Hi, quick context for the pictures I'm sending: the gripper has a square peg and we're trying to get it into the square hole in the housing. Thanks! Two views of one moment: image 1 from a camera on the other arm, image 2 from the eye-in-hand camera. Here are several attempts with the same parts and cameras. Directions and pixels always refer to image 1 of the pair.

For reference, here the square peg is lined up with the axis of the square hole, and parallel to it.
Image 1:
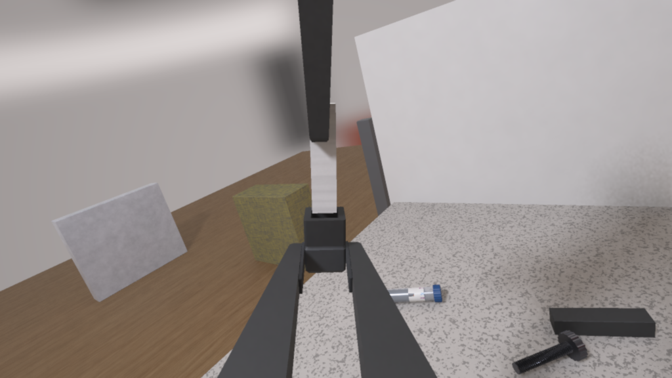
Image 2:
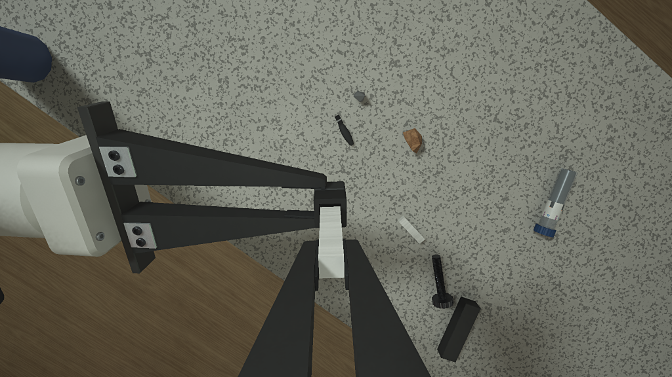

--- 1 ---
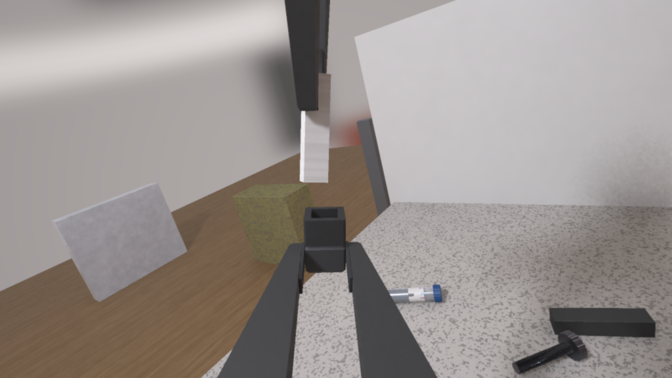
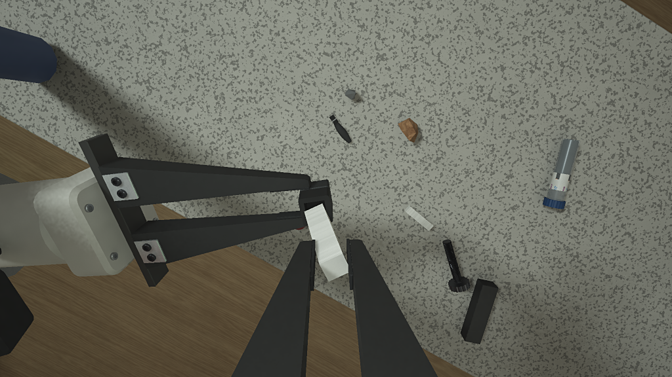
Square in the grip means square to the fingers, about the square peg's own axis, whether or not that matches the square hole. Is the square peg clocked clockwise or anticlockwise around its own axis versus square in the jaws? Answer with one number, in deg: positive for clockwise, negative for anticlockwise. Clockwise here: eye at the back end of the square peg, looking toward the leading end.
-20
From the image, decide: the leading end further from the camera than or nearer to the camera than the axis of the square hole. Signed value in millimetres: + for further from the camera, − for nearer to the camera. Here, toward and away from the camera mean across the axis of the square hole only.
+1.9
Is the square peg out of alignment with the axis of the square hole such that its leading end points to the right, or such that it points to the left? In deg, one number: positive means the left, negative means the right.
+3
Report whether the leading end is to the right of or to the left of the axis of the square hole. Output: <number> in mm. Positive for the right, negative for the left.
-4.3
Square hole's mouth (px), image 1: (324,213)
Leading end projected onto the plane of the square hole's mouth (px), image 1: (314,212)

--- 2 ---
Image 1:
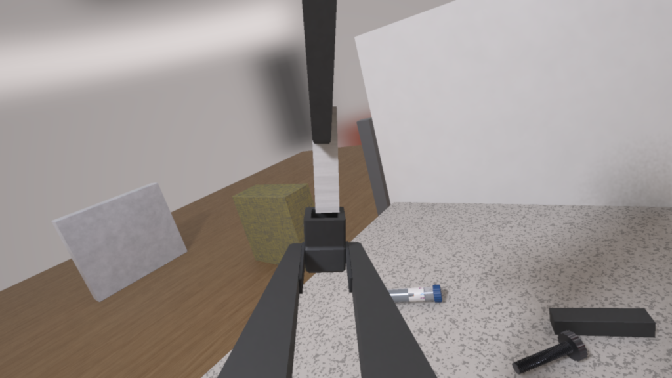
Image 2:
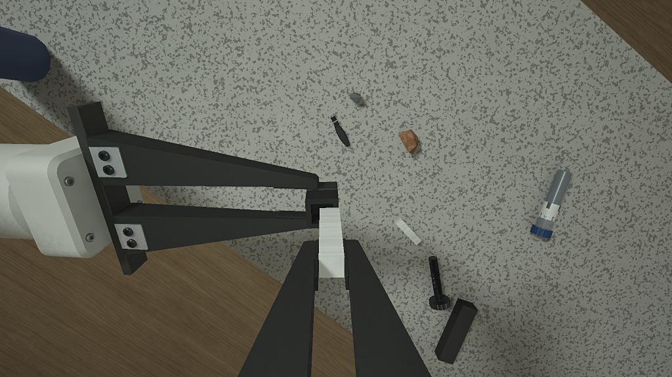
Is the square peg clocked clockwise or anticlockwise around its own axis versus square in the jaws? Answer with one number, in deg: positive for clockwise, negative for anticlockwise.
+1
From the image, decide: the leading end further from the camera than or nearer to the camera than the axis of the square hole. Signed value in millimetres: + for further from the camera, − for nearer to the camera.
+3.7
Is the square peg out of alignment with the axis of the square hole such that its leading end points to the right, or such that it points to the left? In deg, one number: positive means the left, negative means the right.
-1
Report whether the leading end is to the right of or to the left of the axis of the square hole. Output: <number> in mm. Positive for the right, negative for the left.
+1.3
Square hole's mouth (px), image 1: (324,213)
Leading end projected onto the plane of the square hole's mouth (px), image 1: (327,210)
